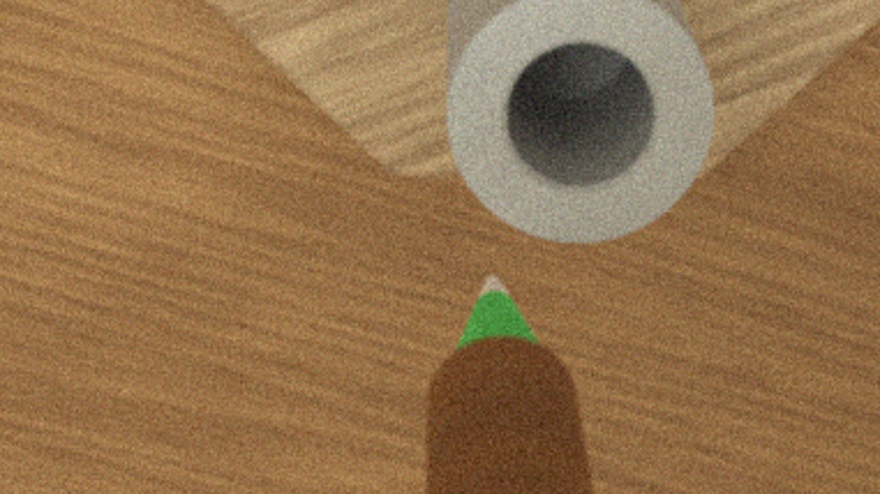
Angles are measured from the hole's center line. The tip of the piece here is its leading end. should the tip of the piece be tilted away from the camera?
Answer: no
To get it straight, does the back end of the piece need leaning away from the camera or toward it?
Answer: Away from the camera
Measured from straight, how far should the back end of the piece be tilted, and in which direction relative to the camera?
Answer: 2°, away from the camera
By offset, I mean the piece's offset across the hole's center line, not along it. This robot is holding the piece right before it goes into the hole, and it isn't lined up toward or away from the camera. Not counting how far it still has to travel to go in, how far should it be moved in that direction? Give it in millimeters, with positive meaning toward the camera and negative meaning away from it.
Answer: +11 mm
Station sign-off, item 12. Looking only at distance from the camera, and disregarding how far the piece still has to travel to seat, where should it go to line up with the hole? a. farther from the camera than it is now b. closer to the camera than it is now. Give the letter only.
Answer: b
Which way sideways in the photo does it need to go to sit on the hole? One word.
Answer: right
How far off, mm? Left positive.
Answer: 9 mm
